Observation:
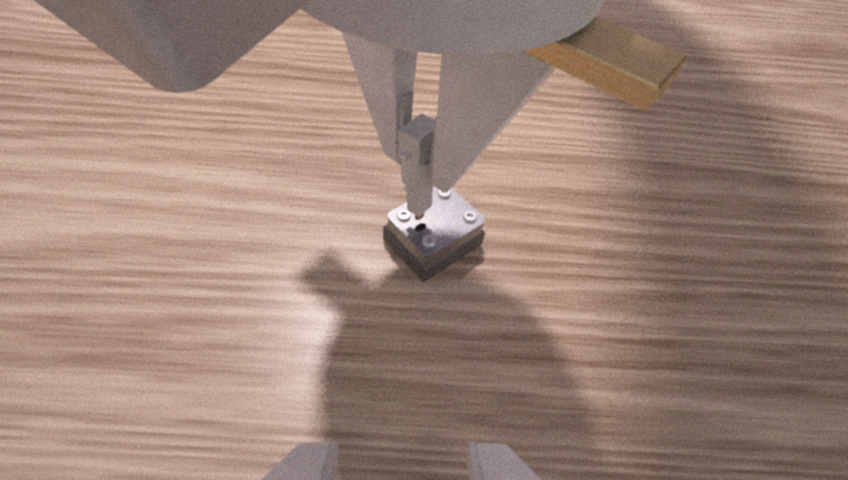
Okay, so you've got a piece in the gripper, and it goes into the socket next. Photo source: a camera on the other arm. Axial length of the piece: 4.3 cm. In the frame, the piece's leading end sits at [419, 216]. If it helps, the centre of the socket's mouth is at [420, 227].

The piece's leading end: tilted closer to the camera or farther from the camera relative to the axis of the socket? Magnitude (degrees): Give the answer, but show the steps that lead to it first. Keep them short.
If it were straight, the piece would be seen about 41° from end-on
It's seen about 44° from end-on
Its upper end leans 44 - 41 = 3° farther from the camera, so its leading end points closer to the camera
So: closer, 3 degrees
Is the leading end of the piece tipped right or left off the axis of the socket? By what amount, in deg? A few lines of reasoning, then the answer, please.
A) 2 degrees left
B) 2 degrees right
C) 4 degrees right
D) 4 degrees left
Leading end at [419, 216]
30 mm back along its center line: [420, 158]
If it were straight, that would be at [425, 161]
The difference has a component of 6.2 px left
At about 2.81 px/mm, that's 6.2 / 2.81 = 2.2 mm
Its upper end leans asin(2.2 / 30) = 4° that way, so its leading end points right
So: C
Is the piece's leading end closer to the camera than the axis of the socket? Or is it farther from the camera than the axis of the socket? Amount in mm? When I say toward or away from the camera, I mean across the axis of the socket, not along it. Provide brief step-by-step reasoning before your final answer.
Leading end at [419, 216], socket at [420, 227]
Gap along the axis ≈ 5.2 mm
Pushed straight in, it lands at [418, 224]
Its miss has a component of 2.0 px farther from the camera
Scale that way ≈ 1.86 px/mm
Offset = 2.0 / 1.86 = 1.1 mm
So: farther, 1.1 mm
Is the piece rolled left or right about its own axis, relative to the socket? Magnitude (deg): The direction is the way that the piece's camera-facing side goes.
right, 11 degrees
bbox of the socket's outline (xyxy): [414, 223, 426, 230]
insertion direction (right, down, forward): [-0.08, 0.60, 0.80]
